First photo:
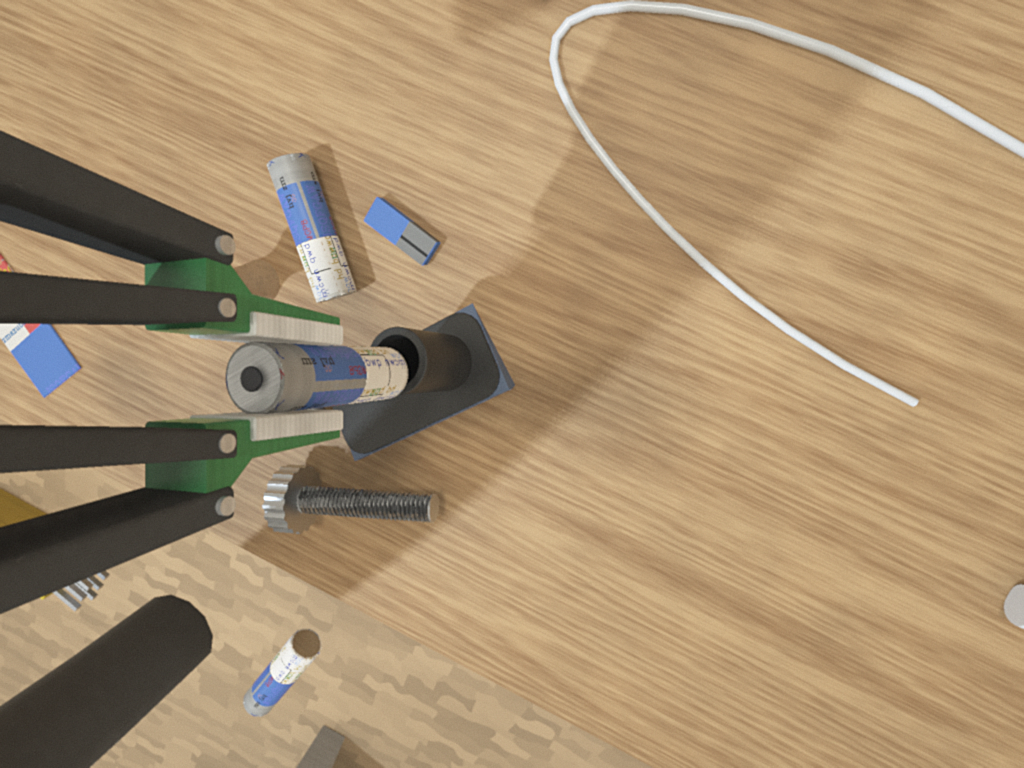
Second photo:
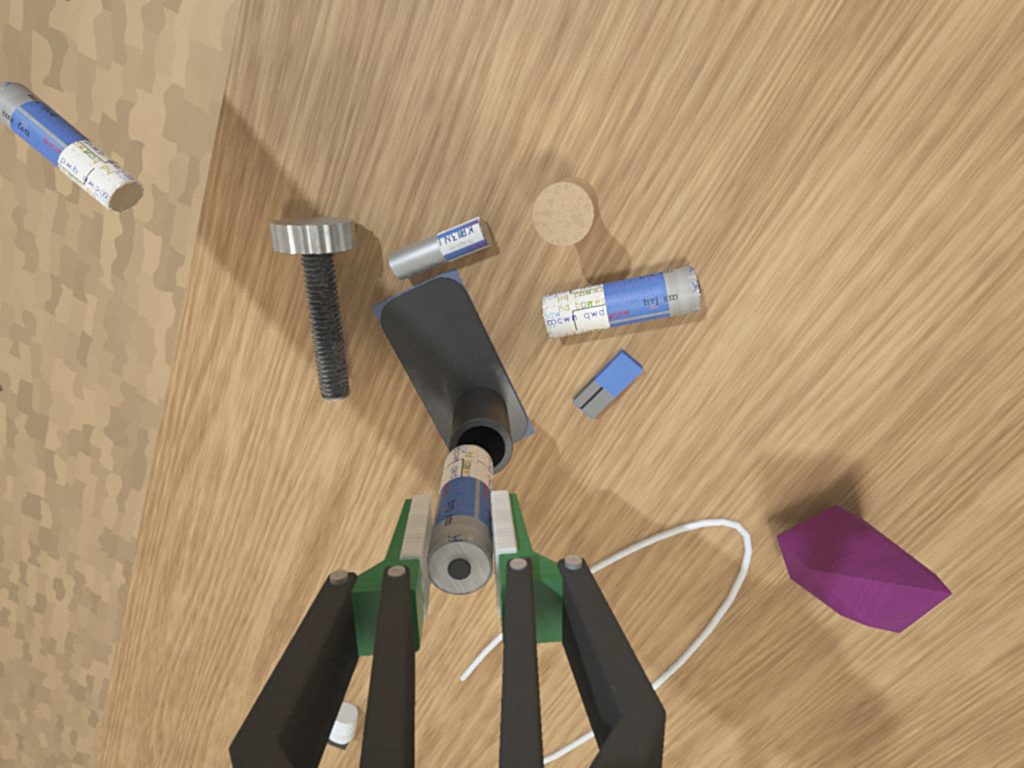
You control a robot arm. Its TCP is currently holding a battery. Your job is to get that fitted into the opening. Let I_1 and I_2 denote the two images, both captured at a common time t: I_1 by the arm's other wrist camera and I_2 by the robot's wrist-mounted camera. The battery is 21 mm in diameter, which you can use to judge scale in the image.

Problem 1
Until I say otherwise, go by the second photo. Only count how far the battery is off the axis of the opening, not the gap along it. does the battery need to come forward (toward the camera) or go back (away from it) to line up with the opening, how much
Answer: forward, 3 mm

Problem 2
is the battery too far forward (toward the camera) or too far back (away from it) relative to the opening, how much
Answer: too far back, 3 mm

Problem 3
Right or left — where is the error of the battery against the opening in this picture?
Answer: Left

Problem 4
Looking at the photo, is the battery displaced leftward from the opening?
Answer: Yes

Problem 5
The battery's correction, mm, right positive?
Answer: 5 mm
